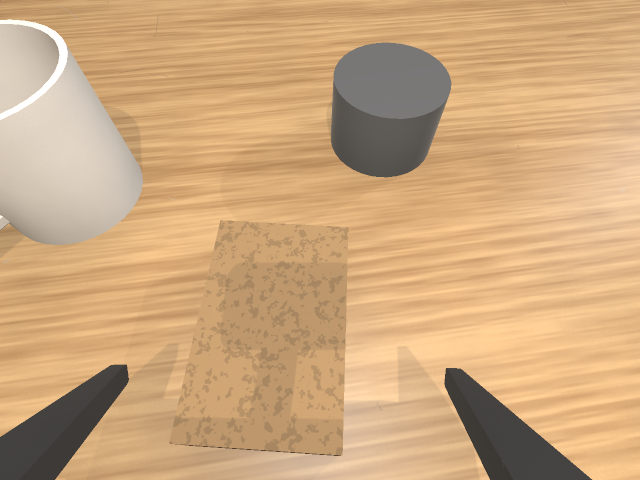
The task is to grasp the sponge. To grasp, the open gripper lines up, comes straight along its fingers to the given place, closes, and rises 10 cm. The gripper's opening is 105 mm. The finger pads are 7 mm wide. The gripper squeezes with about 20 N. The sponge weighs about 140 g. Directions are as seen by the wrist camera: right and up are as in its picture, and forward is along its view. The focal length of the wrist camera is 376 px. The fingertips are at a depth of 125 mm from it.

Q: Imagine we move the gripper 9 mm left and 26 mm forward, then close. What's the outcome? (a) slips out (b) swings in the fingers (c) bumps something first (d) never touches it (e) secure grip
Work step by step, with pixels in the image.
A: Open fingertips: (138, 349) and (399, 352)
Their height above the table: 34 mm
Way in: clear.
Between the pads: nothing. They close 6 mm short of it.
Answer: d

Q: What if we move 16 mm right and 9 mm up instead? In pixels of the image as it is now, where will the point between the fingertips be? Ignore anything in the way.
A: (336, 347)

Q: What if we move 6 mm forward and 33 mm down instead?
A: (288, 461)

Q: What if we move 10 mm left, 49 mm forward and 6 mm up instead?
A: (274, 322)

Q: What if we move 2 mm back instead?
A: (286, 376)
